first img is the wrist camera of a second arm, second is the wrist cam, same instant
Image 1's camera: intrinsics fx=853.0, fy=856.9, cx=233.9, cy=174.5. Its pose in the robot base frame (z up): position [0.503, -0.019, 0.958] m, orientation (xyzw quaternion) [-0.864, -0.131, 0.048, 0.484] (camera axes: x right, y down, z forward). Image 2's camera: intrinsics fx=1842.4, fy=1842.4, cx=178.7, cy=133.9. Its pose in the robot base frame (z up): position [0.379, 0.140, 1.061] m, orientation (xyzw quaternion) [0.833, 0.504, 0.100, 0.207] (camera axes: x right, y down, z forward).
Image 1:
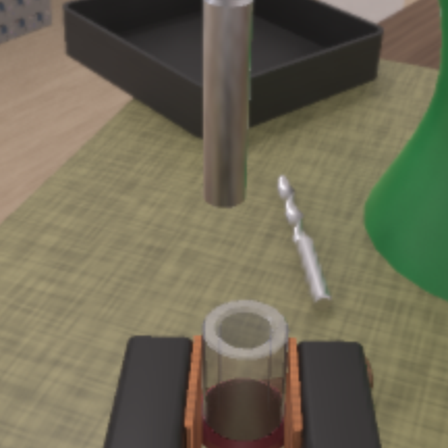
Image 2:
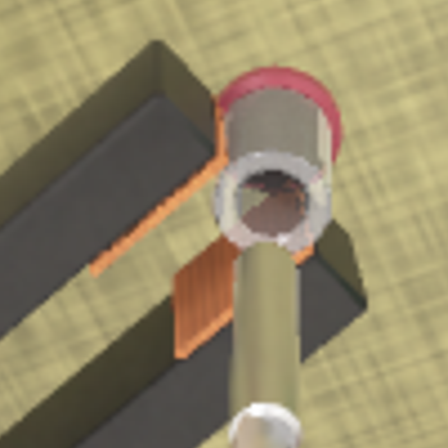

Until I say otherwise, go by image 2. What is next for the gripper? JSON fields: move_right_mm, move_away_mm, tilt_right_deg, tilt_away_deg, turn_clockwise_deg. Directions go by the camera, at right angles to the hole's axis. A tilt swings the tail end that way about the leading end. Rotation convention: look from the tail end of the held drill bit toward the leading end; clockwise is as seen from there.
{"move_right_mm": 0.5, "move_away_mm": 4.9, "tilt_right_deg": -1, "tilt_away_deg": 0, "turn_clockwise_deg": 0}
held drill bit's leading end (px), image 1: [224, 199]
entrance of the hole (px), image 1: [245, 327]
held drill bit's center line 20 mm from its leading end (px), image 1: [226, 85]
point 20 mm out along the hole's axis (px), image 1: [247, 232]
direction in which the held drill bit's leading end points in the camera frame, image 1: [-0.02, 0.86, 0.51]
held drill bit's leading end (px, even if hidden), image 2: [265, 266]
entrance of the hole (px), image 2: [272, 206]
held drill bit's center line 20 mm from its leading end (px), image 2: [265, 360]
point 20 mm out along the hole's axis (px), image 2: [268, 285]
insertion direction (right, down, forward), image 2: [0.07, -0.42, 0.90]
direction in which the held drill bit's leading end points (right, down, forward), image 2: [0.04, -0.42, 0.91]
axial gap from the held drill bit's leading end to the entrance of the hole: 24.2 mm
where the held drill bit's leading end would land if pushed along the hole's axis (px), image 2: [270, 170]
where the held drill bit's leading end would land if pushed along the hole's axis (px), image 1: [223, 314]
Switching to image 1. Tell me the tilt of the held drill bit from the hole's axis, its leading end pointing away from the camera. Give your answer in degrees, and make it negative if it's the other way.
-1.2
